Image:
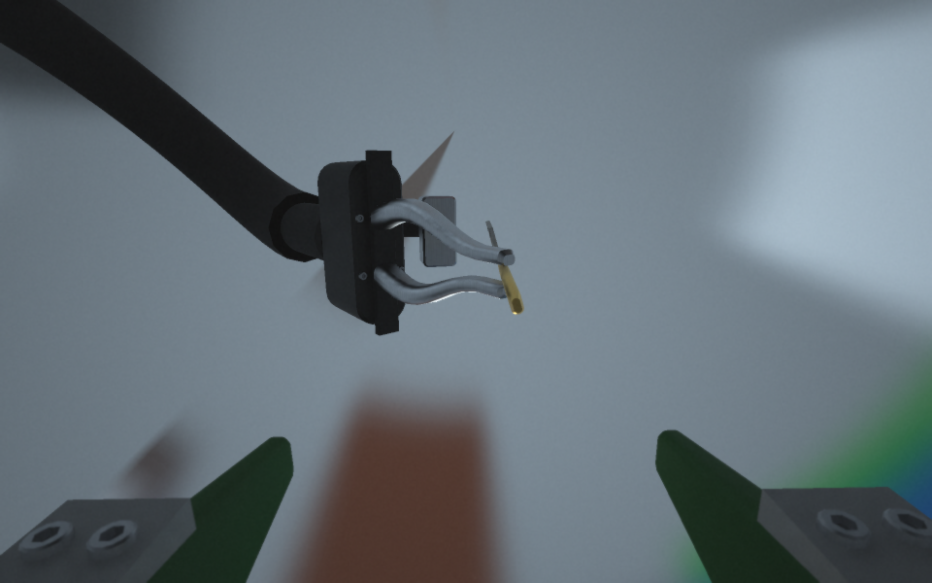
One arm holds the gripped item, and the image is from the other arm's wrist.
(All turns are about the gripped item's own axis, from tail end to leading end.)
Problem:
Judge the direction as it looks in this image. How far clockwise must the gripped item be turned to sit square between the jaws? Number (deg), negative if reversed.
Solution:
16

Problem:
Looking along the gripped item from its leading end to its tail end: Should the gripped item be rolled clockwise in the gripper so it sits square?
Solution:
yes

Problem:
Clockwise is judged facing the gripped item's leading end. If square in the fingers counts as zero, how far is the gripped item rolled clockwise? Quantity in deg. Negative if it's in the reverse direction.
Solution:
-16
